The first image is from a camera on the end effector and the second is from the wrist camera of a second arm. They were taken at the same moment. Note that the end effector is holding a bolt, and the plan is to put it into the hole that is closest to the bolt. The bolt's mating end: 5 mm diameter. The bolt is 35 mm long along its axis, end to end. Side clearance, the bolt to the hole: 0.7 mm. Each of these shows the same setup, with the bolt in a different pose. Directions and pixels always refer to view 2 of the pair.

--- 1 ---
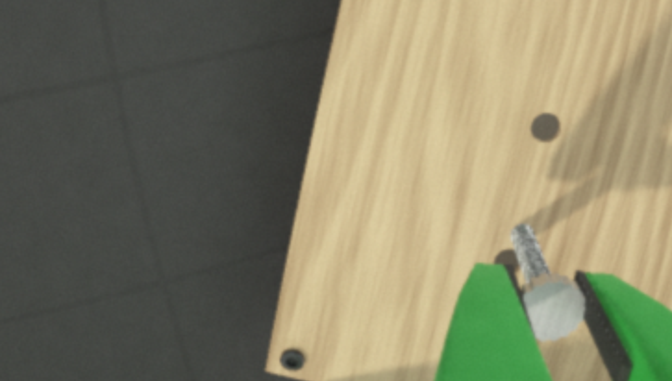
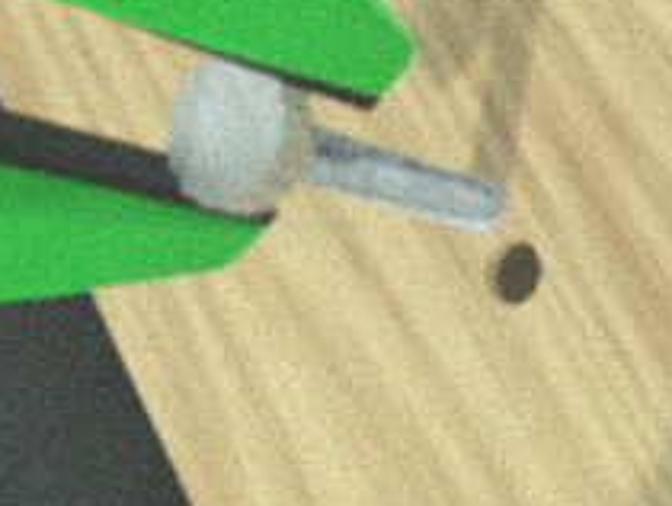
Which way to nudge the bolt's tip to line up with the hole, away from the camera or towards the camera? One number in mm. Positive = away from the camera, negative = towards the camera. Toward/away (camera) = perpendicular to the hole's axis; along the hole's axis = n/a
-5
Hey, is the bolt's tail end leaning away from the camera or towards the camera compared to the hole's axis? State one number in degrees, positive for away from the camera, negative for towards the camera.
0
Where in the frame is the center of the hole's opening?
(513, 272)
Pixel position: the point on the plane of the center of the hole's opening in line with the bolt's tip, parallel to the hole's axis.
(484, 208)

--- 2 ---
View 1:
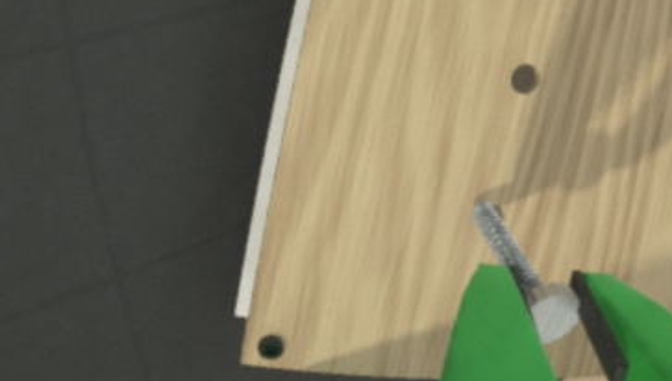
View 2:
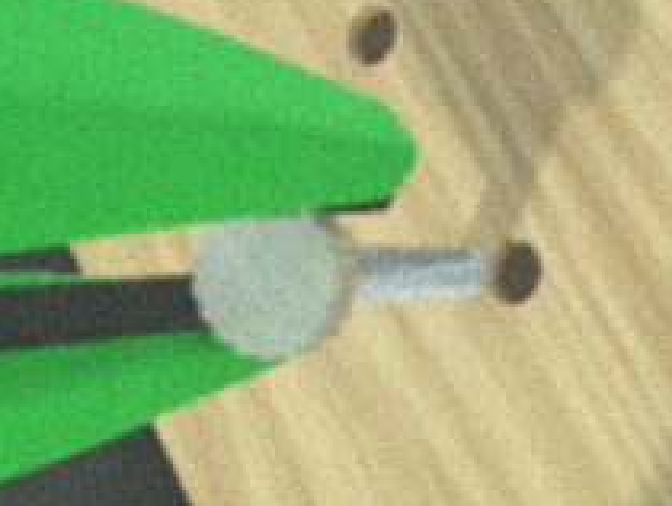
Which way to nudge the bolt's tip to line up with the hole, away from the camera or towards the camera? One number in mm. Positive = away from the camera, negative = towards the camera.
-4
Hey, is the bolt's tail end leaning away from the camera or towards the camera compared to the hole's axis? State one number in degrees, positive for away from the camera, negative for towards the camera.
-12
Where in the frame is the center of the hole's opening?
(513, 272)
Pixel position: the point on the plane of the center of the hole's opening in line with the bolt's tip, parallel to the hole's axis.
(476, 275)

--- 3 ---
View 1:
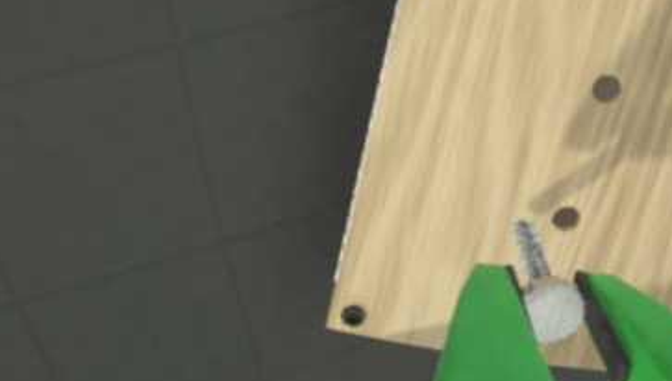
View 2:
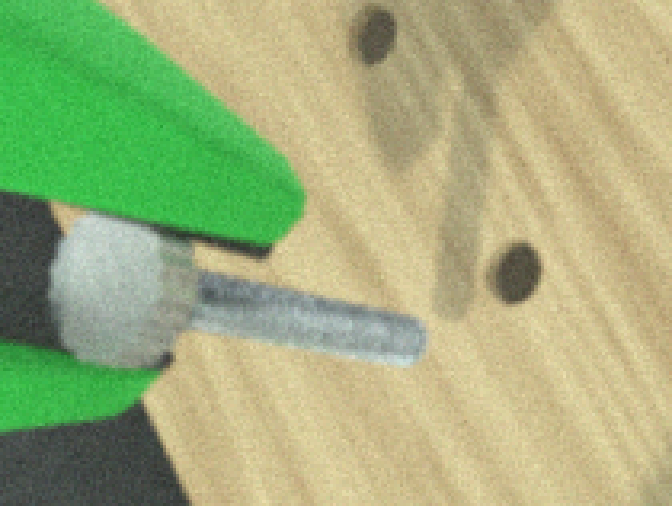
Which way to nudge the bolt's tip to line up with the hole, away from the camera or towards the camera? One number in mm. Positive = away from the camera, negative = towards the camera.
-6
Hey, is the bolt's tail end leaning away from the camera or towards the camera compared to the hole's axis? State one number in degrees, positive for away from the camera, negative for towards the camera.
+2
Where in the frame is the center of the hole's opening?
(513, 272)
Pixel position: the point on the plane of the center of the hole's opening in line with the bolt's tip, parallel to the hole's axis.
(445, 347)

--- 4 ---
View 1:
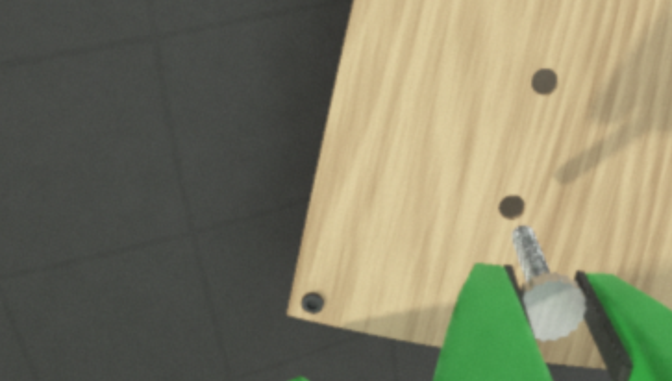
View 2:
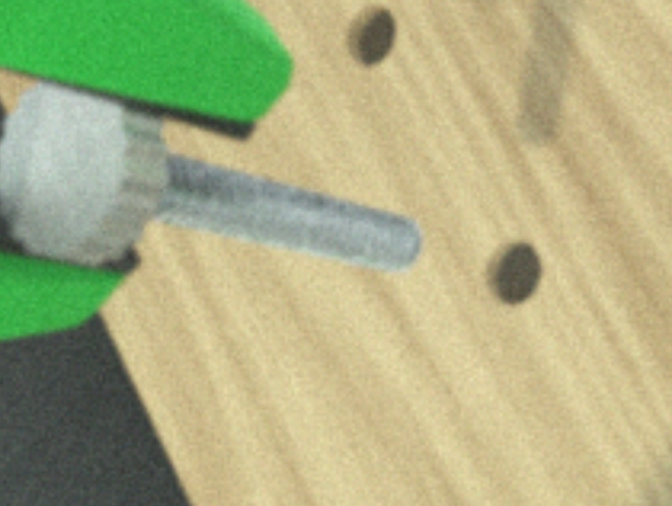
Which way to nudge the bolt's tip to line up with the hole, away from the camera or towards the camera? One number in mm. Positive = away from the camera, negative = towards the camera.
0
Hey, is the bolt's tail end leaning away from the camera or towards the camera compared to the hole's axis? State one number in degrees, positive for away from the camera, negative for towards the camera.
0
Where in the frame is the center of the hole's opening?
(513, 272)
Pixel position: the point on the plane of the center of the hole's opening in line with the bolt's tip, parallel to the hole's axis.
(513, 272)
